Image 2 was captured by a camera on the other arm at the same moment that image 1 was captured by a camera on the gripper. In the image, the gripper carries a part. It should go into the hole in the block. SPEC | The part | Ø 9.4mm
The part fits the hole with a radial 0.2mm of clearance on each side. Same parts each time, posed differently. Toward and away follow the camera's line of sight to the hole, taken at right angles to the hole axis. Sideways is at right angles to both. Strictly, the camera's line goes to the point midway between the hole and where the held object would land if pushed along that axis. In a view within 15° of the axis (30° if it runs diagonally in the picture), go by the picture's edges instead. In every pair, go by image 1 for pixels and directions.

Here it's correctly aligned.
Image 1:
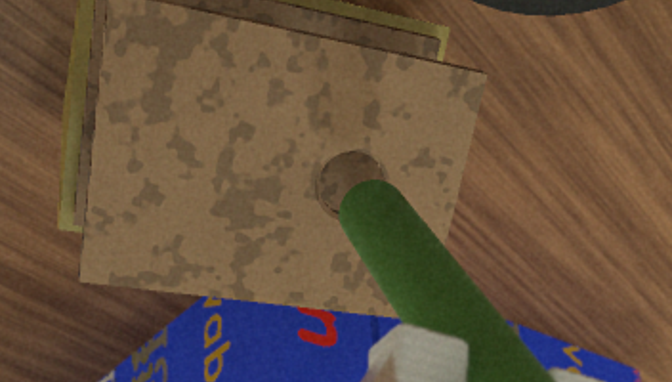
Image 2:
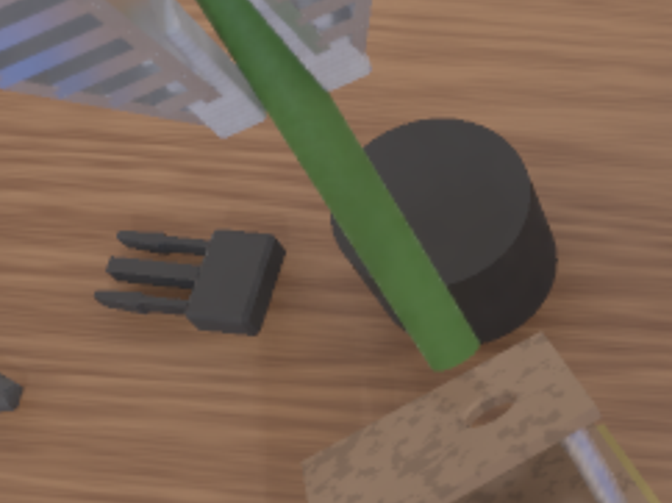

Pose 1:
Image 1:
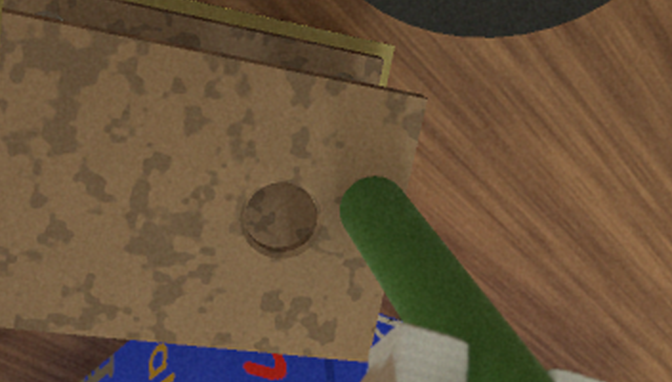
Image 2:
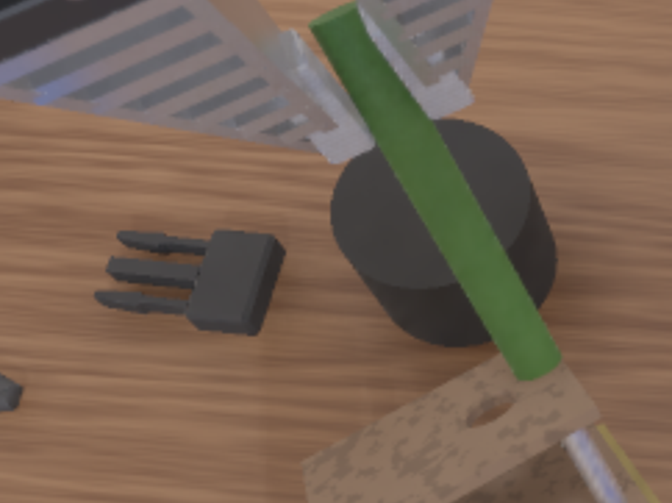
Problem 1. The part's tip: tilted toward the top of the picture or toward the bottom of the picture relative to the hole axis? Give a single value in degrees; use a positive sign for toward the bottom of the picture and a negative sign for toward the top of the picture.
-1

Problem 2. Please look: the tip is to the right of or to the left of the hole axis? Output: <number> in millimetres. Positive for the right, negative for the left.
+12.3

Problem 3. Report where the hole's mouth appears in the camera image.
(282, 219)

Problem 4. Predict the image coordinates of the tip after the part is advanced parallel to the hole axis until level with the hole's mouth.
(371, 207)

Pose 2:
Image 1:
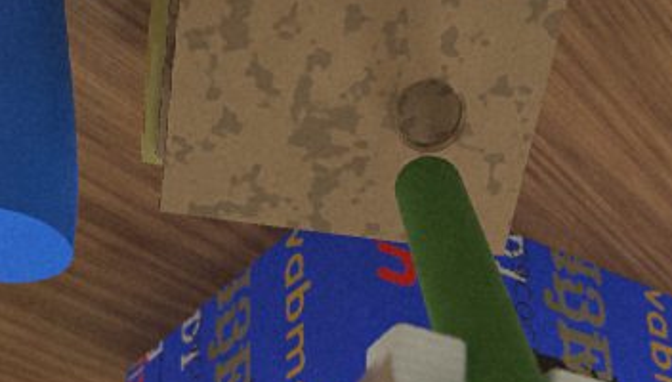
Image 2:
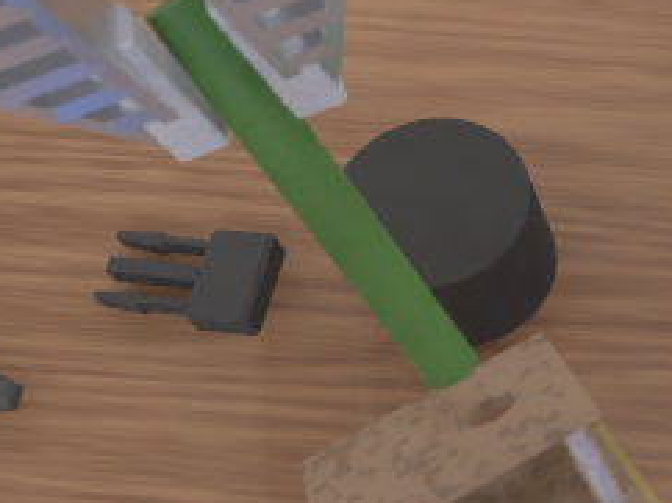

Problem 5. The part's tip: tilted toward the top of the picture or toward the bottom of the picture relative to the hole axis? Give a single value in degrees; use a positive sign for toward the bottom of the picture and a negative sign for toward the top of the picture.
-2

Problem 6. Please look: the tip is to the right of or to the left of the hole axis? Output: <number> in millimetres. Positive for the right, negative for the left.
-3.2

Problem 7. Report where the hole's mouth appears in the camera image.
(430, 115)

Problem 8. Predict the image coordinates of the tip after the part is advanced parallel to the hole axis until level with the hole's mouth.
(411, 159)

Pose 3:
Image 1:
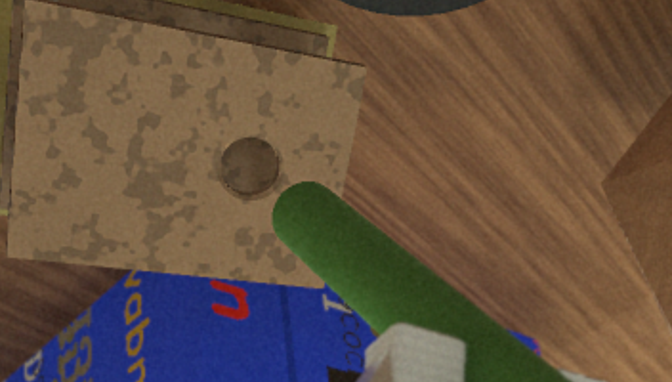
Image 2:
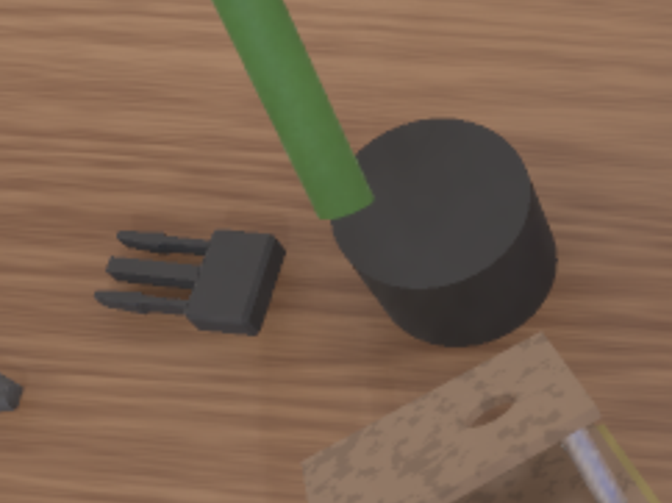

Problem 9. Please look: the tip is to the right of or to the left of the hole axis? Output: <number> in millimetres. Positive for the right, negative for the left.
-0.8

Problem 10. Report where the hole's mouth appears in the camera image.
(251, 167)

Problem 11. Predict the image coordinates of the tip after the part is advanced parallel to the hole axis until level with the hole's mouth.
(240, 131)

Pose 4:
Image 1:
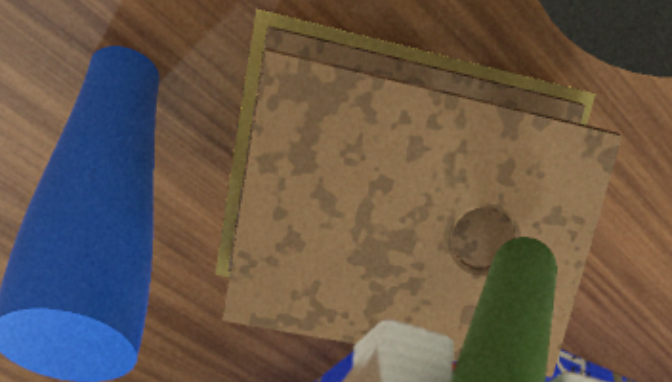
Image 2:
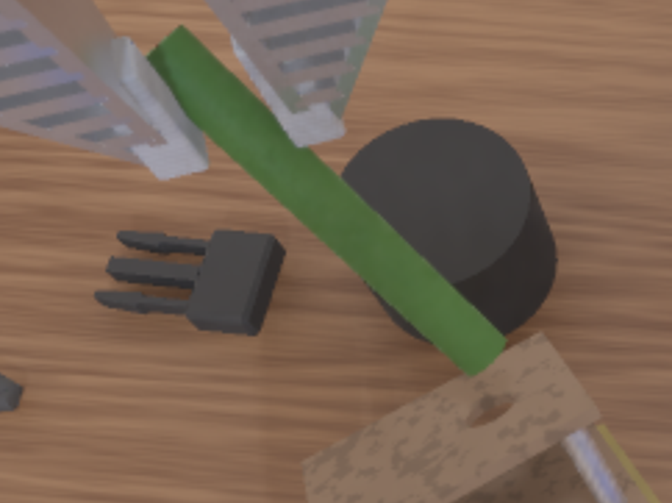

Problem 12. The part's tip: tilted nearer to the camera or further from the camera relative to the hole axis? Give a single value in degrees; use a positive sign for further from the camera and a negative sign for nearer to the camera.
+12

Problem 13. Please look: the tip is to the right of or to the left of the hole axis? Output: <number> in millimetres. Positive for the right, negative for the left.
+2.9

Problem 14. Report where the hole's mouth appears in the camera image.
(485, 240)

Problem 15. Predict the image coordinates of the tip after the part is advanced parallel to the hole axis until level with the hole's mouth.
(512, 249)
